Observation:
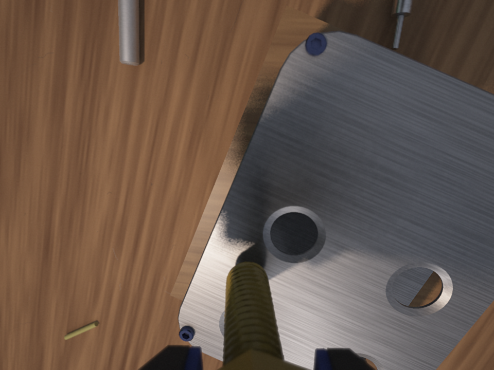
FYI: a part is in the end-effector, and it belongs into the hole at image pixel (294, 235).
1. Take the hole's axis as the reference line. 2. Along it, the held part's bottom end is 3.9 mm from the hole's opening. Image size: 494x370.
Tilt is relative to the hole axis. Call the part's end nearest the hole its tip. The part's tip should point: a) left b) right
b
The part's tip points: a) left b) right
a
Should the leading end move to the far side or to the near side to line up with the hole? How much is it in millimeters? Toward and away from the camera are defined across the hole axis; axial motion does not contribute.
near side, 13.0 mm
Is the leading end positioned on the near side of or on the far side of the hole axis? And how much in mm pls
far side, 13.0 mm
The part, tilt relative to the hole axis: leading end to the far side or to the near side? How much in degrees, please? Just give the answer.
far side, 1.4°
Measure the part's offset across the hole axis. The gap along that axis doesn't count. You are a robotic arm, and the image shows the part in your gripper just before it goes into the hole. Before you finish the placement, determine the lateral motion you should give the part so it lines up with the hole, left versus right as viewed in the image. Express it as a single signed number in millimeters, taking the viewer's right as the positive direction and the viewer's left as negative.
+12.2 mm
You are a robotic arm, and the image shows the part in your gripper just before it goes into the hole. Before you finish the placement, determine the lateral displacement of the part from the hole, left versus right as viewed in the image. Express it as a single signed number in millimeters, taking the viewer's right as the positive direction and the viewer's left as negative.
-12.2 mm
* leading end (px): [247, 279]
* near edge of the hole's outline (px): [296, 213]
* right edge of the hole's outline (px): [318, 237]
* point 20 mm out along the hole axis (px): [298, 278]
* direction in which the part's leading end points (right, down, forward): [-0.05, -0.24, 0.97]
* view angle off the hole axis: 26.2°
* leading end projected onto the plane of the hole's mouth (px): [248, 271]
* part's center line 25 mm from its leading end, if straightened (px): [232, 356]
